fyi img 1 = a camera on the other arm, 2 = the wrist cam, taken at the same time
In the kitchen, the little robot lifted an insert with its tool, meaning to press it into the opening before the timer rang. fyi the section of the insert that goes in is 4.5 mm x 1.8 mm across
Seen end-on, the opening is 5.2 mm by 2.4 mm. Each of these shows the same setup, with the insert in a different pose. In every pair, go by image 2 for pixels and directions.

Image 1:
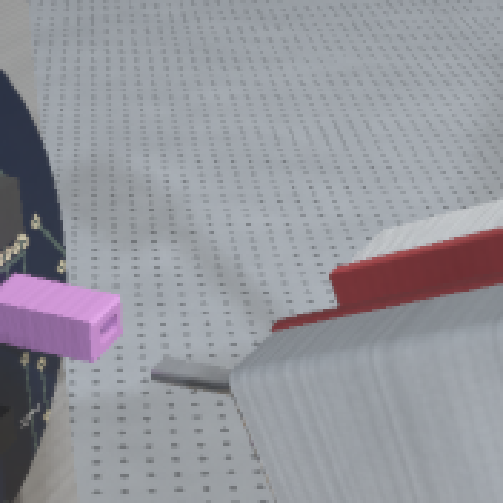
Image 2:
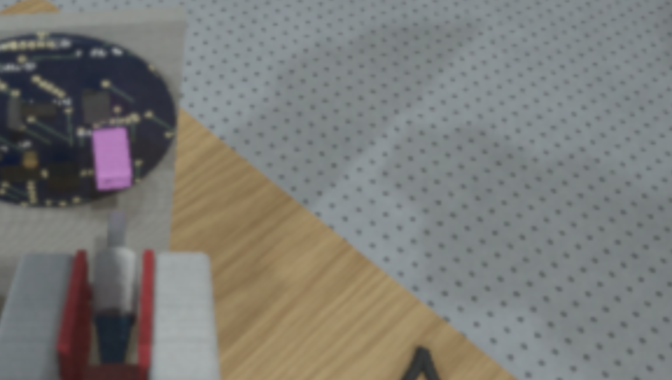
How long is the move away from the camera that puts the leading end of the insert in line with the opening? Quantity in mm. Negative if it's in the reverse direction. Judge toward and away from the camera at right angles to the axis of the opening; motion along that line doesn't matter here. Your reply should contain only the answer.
-4
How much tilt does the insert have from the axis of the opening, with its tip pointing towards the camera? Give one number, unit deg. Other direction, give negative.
-7
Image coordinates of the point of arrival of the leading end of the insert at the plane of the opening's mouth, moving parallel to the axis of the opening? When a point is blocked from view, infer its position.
(115, 191)

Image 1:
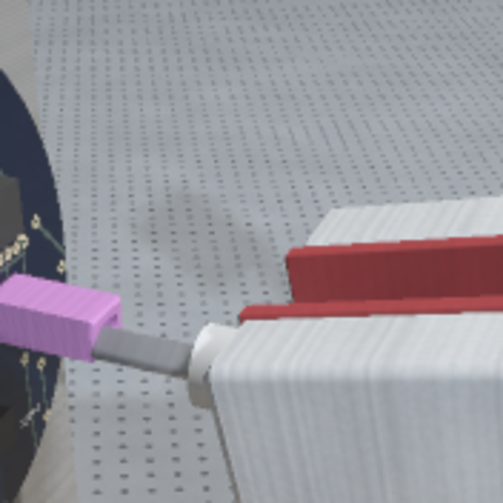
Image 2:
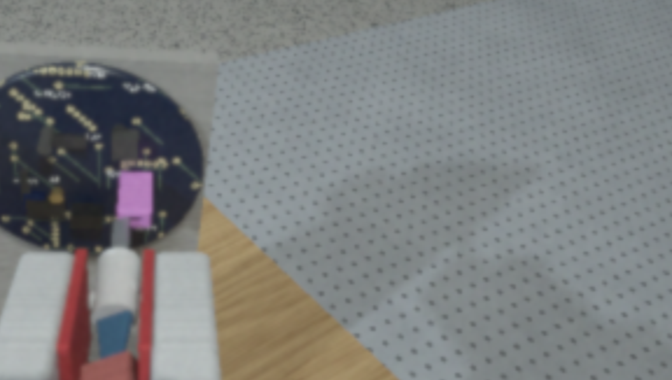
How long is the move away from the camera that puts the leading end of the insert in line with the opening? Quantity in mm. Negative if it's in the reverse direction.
0
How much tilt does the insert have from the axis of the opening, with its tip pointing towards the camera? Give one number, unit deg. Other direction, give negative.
0
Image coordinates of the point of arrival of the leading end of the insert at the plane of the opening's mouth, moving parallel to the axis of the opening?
(121, 220)

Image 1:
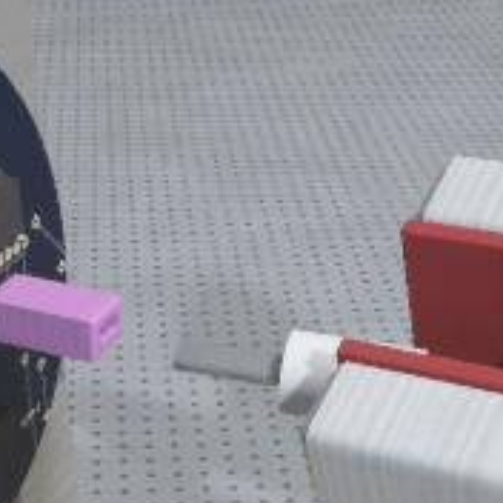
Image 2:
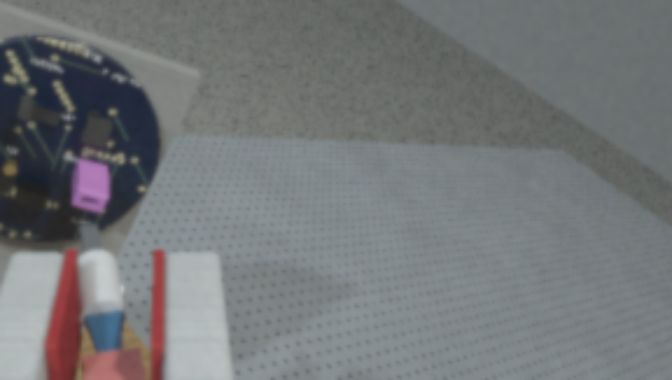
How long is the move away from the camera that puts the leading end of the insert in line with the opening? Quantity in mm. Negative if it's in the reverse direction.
-1
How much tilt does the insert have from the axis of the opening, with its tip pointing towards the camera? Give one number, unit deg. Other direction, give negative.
3
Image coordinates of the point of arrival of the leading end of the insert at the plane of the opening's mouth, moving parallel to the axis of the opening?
(88, 205)
